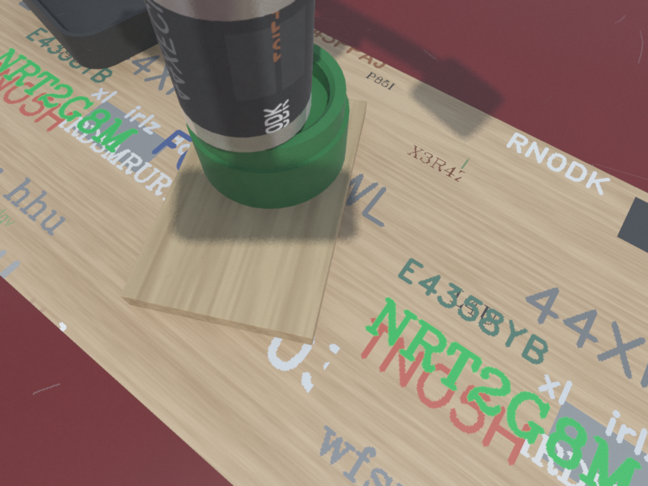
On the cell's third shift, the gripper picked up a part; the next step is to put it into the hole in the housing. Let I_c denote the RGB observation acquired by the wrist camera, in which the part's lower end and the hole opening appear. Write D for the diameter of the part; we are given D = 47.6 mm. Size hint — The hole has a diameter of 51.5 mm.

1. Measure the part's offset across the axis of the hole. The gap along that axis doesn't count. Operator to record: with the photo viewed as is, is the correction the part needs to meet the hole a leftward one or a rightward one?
Rightward
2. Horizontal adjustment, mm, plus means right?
7.7 mm
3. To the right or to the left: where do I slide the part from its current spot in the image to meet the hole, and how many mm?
To the right, 7.7 mm
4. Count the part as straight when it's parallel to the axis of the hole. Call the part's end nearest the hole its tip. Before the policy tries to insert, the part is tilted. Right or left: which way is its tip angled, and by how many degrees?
Left, 2 degrees
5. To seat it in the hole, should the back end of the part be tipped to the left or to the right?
left
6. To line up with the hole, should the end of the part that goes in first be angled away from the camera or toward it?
toward
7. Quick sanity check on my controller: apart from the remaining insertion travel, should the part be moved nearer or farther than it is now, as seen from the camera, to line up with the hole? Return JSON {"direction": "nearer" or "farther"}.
{"direction": "farther"}
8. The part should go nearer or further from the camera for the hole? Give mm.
Further, 10.7 mm.
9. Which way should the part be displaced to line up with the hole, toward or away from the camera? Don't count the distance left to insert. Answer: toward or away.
away
